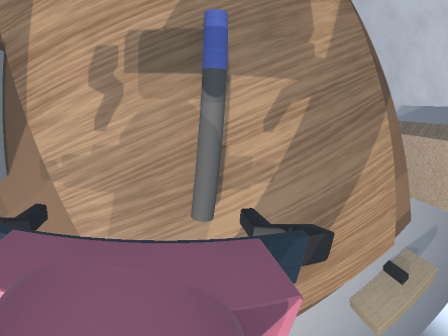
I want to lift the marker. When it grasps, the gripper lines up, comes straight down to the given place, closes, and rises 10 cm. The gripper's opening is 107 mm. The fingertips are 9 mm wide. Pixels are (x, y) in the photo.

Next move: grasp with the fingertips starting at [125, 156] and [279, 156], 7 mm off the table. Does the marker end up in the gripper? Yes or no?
Yes
